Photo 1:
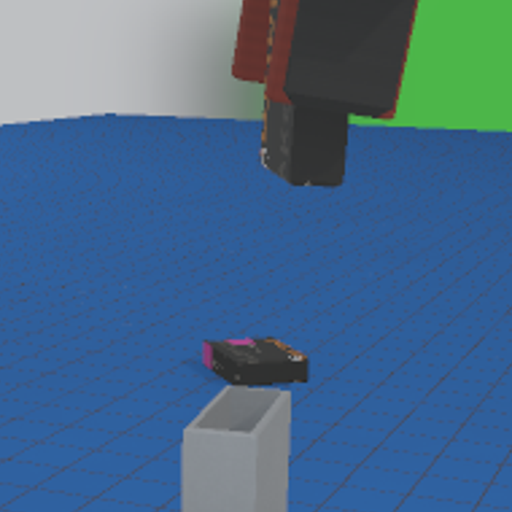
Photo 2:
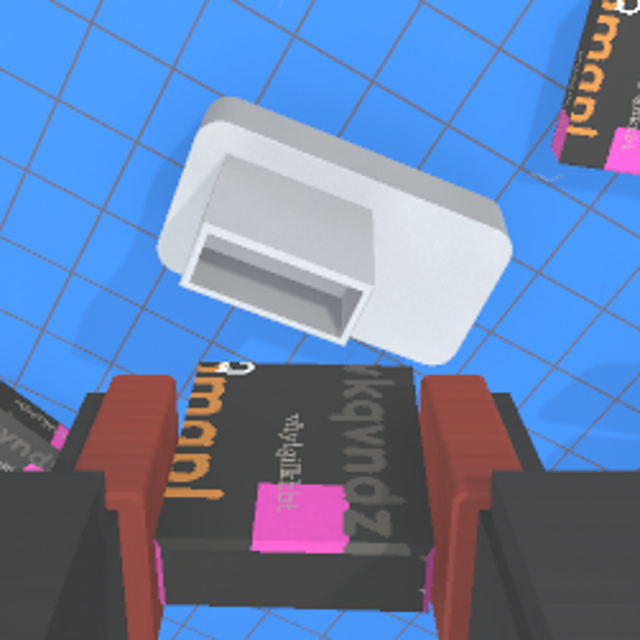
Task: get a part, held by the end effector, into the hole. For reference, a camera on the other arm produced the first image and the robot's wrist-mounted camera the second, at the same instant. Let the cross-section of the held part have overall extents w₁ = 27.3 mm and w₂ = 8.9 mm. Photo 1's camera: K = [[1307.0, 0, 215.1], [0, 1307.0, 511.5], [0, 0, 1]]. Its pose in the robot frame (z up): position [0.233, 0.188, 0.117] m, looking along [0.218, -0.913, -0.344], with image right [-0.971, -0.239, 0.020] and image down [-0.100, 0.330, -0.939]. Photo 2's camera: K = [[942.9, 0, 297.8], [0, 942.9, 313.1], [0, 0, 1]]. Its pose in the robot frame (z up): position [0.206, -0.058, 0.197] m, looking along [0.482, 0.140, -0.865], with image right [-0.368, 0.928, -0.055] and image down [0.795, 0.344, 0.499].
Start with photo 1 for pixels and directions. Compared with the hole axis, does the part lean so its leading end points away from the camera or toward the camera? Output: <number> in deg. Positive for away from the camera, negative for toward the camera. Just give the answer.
0
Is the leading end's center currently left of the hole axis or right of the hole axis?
right
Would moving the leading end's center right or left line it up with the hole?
left
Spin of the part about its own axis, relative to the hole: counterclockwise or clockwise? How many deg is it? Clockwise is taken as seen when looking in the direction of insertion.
counterclockwise, 22°
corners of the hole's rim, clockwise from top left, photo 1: [230, 387], [282, 391], [250, 432], [193, 427]
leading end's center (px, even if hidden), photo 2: [305, 389]
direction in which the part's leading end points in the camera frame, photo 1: [-0.06, 0.93, 0.35]
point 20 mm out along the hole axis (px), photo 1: [243, 300]
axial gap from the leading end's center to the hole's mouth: 42 mm
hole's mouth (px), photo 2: [276, 287]
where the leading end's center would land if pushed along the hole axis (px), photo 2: [317, 247]
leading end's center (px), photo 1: [299, 176]
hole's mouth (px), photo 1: [240, 408]
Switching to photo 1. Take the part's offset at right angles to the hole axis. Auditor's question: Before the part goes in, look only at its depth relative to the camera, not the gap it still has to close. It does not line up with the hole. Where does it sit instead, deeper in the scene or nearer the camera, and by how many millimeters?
Nearer the camera, 6 mm
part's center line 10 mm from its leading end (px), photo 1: [303, 115]
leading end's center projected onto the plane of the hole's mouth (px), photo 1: [289, 418]
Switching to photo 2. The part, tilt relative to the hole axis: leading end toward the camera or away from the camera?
away
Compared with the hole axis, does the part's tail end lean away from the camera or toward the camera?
toward
